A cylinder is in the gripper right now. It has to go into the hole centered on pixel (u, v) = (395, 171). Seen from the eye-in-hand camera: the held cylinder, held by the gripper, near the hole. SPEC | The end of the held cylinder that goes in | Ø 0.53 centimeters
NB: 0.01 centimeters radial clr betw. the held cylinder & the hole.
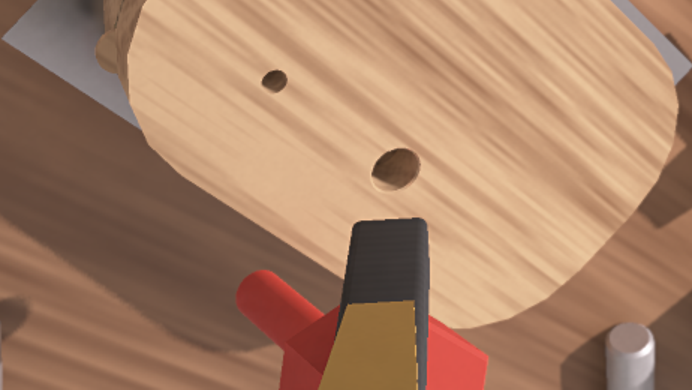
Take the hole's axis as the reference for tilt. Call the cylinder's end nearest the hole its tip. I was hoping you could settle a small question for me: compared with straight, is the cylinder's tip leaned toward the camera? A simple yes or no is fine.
No

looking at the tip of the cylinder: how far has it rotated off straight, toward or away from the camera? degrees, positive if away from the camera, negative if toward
+7°

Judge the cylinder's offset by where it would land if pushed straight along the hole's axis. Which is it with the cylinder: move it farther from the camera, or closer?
Move it closer to the camera, 2.6 mm.

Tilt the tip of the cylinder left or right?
Right

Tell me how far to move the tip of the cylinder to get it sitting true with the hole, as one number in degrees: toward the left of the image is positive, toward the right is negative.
-14°

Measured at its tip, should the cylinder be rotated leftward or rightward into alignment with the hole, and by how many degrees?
Rightward, 14°

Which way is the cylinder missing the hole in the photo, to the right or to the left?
It's missing it to the left.

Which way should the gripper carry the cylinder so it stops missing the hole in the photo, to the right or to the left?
It should carry it to the right.

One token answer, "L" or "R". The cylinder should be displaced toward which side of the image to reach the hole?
R
